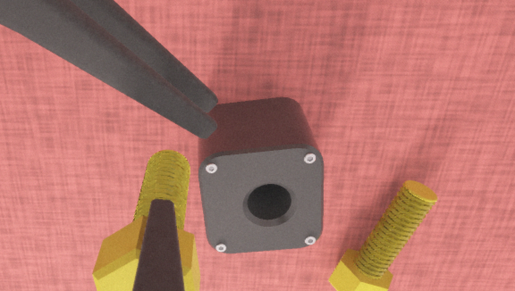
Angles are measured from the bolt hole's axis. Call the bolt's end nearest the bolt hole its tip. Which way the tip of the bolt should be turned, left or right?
It should be turned to the left.
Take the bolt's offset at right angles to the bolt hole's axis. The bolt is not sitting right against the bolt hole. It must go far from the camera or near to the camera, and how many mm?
Far from the camera, by 24.9 mm.
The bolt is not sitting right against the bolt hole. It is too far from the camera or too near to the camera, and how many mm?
Too near to the camera, by 24.9 mm.
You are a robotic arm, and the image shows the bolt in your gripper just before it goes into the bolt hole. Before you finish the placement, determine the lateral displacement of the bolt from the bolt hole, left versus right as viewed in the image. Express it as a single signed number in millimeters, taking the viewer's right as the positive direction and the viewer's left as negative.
-36.3 mm
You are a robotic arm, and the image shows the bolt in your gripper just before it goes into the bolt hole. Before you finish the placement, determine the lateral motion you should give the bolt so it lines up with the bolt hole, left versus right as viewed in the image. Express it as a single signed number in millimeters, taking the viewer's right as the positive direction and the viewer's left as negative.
+36.3 mm
